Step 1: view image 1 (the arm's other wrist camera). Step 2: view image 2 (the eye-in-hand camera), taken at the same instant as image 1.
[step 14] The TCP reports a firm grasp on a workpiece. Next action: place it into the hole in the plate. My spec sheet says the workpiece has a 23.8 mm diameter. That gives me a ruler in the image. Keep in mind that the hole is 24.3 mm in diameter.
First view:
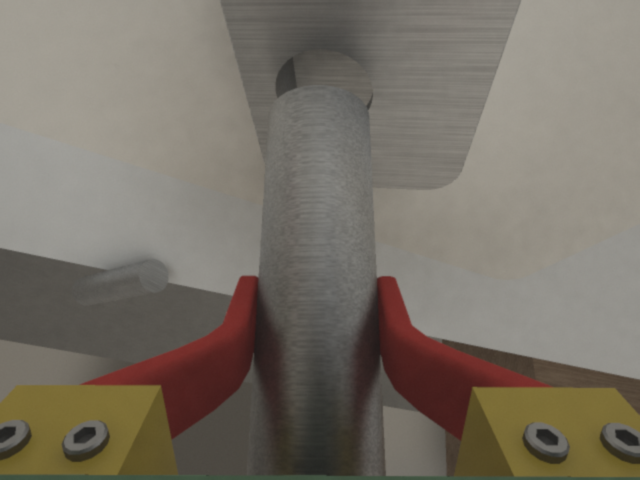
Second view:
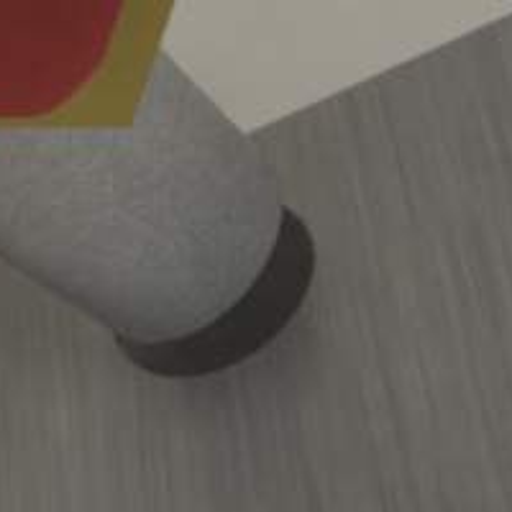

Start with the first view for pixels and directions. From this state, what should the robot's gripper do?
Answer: Swing the workpiece's tail end 8 deg left and 9 deg to the near side, pivoting on its tip. Then guide it straight in.
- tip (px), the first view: x=318, y=120
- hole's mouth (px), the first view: x=323, y=94
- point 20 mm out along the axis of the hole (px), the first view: x=313, y=154
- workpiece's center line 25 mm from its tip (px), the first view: x=318, y=217
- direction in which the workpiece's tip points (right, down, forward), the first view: [0.00, -0.94, 0.35]
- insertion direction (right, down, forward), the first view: [0.12, -0.85, 0.51]
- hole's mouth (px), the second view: x=207, y=286
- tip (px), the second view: x=178, y=241
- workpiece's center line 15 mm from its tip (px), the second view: x=104, y=181
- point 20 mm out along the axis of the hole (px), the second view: x=143, y=182
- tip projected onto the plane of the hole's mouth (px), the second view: x=206, y=285
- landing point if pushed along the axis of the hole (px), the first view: x=323, y=94
